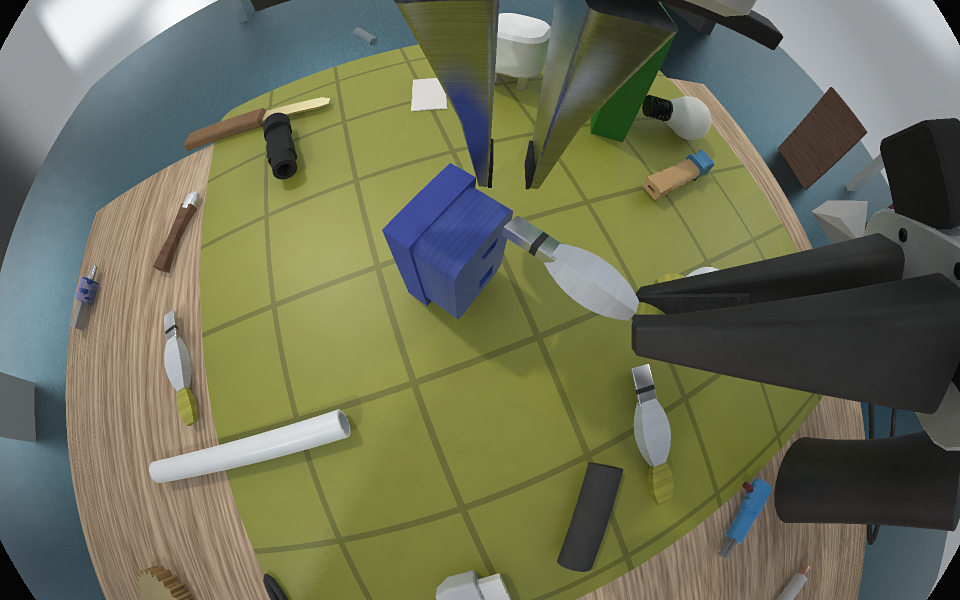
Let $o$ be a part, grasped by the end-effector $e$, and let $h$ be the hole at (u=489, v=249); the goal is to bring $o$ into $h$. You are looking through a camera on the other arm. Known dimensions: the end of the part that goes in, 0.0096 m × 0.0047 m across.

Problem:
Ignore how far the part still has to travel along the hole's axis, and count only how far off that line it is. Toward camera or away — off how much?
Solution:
9 mm toward the camera.
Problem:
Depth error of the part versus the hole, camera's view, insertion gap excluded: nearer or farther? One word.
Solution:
nearer
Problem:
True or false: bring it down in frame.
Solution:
True
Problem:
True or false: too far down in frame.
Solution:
False
